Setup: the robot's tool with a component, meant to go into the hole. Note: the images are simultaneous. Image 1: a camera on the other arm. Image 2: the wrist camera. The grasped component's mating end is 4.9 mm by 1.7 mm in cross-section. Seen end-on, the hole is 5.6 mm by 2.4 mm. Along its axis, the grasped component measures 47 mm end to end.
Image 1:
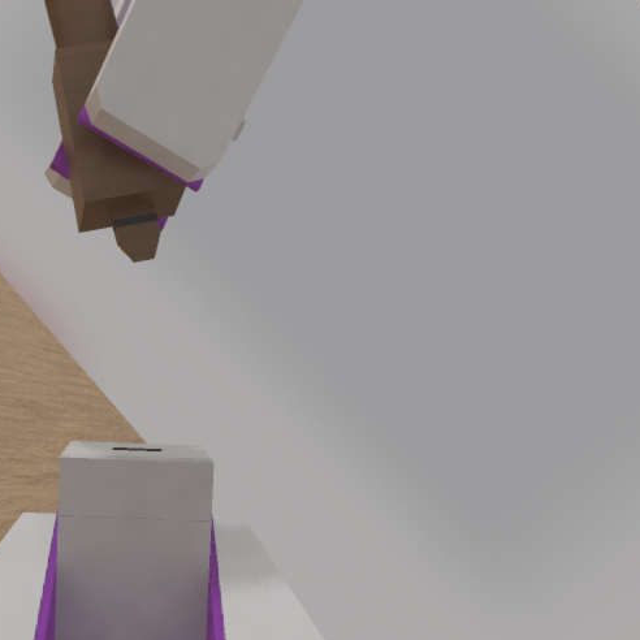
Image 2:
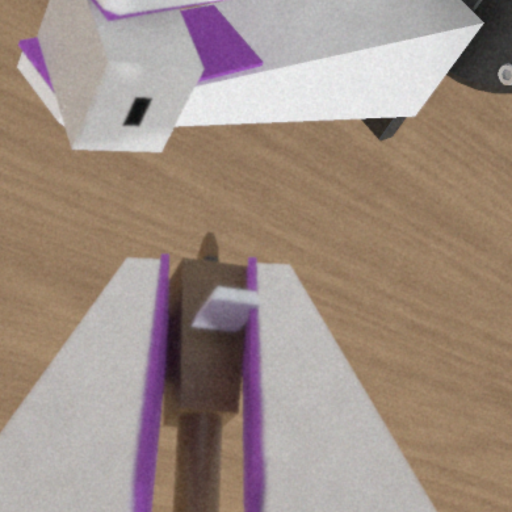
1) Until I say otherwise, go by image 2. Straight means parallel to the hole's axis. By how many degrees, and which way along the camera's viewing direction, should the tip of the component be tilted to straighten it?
6.2° away from the camera
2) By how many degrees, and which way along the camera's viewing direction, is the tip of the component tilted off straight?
6.2° toward the camera
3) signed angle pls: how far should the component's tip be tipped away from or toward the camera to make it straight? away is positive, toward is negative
+6.2°
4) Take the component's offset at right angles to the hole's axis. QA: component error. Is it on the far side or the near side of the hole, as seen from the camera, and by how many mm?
Far side, 2.1 mm
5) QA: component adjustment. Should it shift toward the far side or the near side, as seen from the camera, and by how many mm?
Near side, 2.1 mm
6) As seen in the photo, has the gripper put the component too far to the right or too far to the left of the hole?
It has put it too far to the right.
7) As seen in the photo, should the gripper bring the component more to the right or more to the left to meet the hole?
It should bring it more to the left.
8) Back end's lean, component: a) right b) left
b
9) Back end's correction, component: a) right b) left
a
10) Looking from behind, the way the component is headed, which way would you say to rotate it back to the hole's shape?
Clockwise.
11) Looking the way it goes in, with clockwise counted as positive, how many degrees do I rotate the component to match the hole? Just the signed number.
+9.5
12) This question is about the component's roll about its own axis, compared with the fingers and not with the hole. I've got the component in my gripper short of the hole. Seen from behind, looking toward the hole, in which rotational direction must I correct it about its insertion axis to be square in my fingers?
Counter-clockwise
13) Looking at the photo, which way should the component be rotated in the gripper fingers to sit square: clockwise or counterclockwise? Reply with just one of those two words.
counterclockwise
